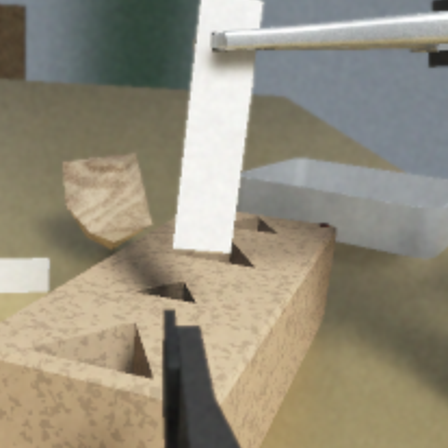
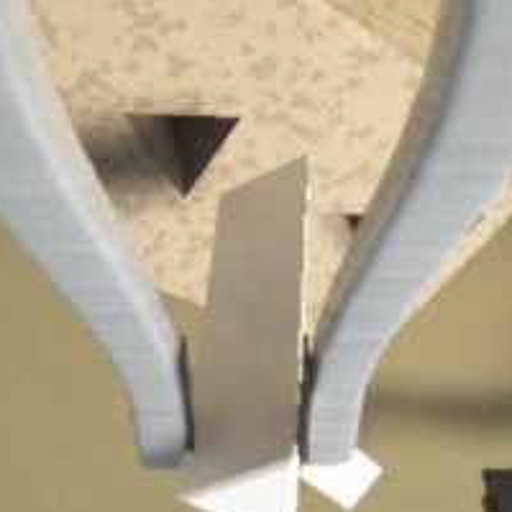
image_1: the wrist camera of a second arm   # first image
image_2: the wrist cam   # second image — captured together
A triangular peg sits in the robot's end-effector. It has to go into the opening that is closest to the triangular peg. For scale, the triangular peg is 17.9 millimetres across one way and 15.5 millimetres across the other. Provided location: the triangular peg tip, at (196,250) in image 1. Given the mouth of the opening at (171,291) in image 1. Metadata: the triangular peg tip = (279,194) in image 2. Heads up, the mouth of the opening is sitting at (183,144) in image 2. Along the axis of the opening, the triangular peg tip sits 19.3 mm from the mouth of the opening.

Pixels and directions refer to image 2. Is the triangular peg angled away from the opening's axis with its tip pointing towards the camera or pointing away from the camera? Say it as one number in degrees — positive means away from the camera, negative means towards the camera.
5
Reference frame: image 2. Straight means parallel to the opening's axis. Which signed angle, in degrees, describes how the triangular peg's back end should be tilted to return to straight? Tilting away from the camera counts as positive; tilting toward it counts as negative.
+5°
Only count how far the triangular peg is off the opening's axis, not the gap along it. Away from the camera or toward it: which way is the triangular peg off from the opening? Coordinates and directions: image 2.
toward
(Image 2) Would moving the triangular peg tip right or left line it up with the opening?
left
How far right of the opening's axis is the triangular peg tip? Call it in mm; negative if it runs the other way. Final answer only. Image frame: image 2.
16.4
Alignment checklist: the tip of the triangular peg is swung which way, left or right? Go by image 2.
right
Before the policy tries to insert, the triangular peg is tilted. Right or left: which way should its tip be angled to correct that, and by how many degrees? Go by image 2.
Left, 8 degrees
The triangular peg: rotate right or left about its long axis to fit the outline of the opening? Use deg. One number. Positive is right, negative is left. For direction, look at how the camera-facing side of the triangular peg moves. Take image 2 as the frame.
34
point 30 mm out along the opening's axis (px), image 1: (177,203)
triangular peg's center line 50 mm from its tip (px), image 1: (217,79)
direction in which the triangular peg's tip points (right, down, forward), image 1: [-0.11, 0.98, 0.19]
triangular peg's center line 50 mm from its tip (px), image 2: (264,387)
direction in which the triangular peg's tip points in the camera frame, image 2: [-0.01, -0.76, 0.65]
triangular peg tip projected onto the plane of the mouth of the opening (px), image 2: (268,129)
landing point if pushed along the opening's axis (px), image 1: (191,309)
